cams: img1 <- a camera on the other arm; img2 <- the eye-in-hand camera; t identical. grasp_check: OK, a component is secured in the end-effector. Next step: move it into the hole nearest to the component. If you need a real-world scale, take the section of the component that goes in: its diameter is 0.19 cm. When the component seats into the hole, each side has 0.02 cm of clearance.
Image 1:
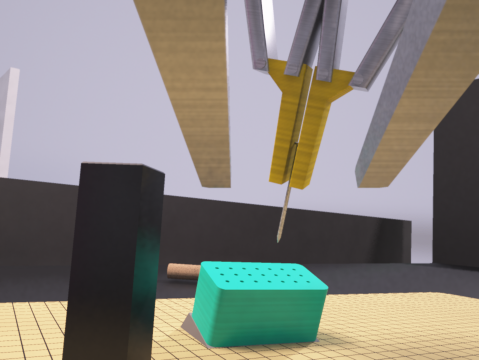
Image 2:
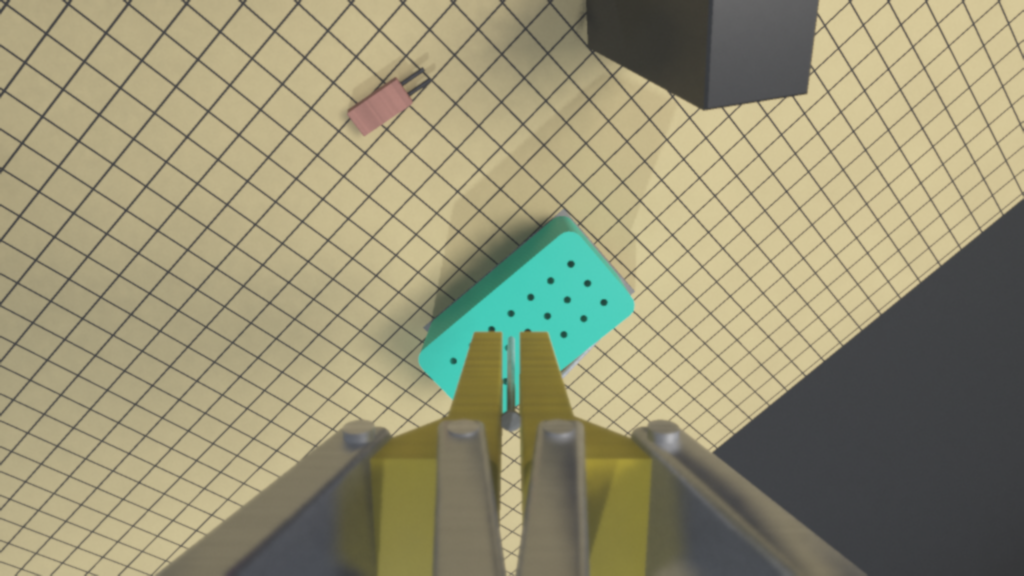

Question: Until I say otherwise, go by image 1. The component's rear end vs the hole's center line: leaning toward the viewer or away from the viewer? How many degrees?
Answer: 0°
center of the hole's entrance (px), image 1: [269, 281]
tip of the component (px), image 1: [277, 242]
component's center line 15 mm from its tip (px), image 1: [283, 214]
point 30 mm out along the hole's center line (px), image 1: [281, 226]
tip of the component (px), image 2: [510, 336]
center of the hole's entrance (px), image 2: [510, 313]
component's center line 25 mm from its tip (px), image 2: [510, 371]
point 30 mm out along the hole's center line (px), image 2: [510, 348]
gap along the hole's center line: 21.3 mm
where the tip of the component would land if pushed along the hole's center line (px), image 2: [510, 312]
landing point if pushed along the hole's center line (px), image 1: [269, 281]
